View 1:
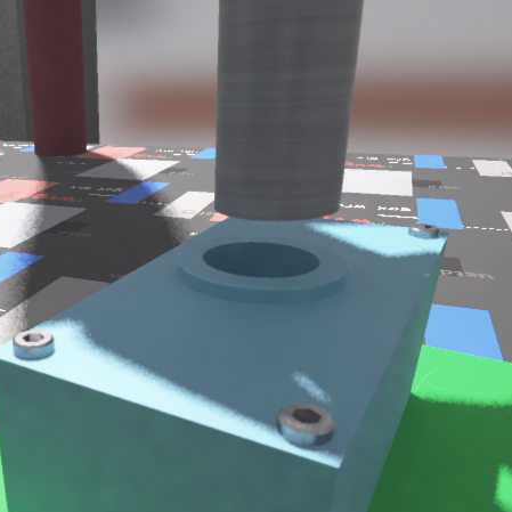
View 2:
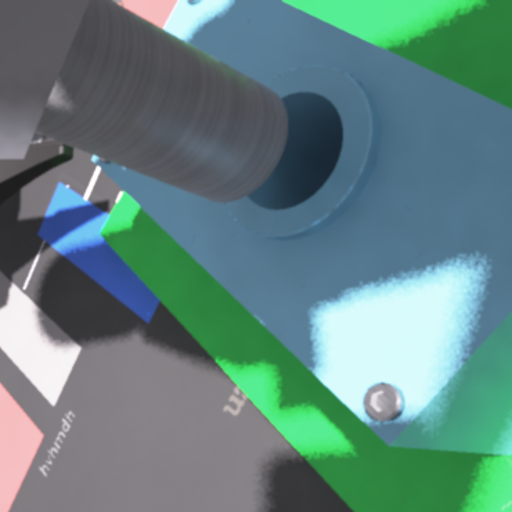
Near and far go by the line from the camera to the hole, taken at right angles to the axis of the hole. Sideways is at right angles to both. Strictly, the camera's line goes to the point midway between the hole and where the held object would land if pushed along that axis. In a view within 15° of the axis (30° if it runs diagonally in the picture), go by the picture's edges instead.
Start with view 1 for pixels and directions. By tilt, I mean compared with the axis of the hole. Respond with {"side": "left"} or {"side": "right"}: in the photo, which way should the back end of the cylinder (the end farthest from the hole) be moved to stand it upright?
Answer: {"side": "right"}
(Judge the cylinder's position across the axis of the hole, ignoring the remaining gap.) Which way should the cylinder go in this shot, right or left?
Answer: It should go left.
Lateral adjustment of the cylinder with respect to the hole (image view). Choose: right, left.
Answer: Left
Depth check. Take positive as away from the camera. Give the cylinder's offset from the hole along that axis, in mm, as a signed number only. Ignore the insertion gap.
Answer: -3.2
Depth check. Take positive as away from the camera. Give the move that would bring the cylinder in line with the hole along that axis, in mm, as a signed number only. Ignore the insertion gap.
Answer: +3.2
